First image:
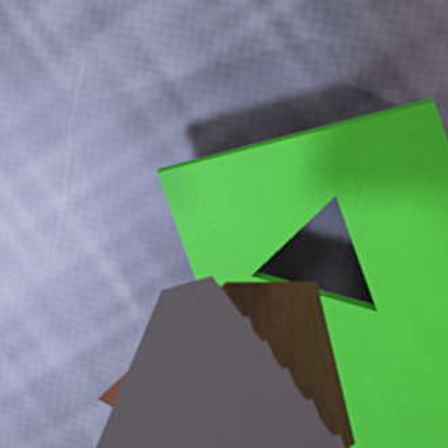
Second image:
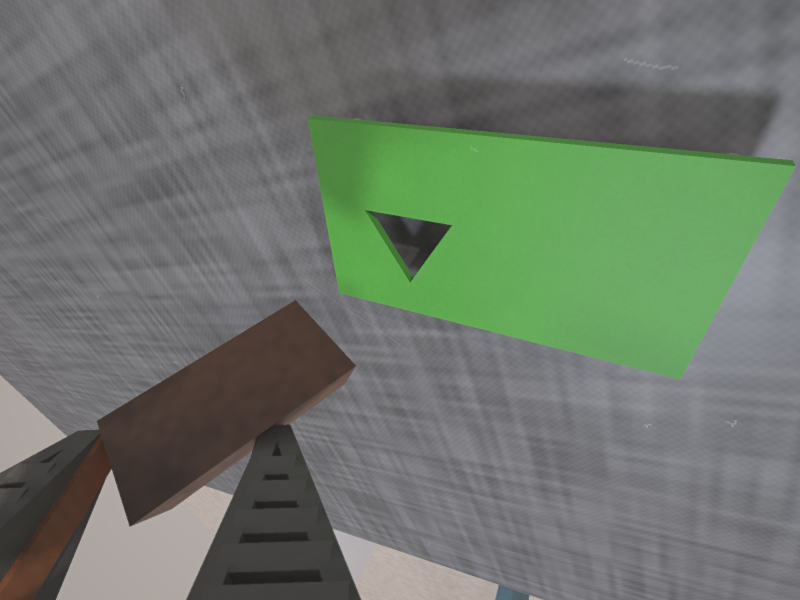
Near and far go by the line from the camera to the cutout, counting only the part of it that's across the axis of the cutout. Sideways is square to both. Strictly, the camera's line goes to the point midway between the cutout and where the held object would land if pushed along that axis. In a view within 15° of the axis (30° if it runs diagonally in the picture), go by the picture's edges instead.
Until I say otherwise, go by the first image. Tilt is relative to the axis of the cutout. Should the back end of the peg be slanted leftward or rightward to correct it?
It should be slanted rightward.
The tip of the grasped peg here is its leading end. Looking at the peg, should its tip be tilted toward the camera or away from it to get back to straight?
toward
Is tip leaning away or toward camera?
away
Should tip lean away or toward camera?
toward
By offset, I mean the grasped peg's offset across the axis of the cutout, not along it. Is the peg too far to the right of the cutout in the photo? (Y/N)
N
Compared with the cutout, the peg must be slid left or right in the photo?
Right
